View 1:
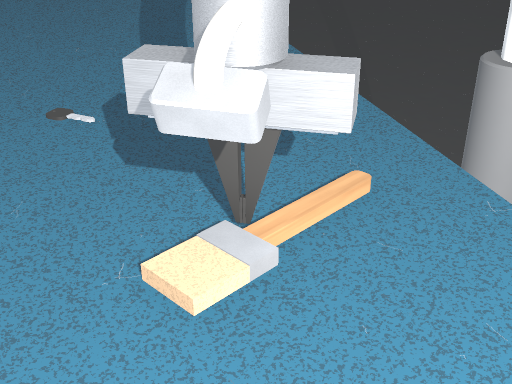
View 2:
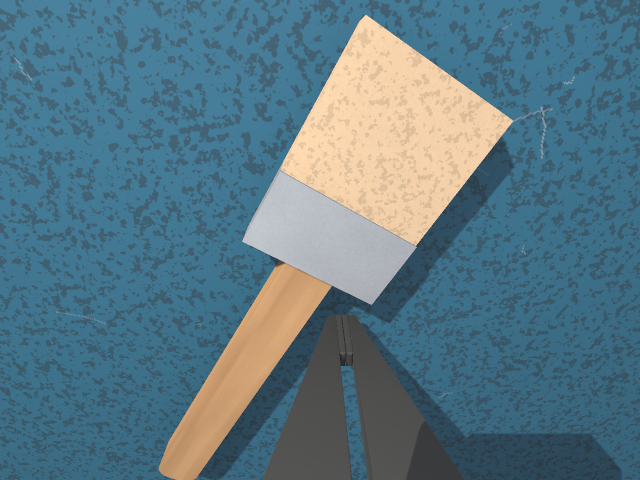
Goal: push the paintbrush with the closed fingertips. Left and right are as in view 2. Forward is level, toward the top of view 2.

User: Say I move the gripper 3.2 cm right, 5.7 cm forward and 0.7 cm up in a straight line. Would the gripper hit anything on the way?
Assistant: Yes
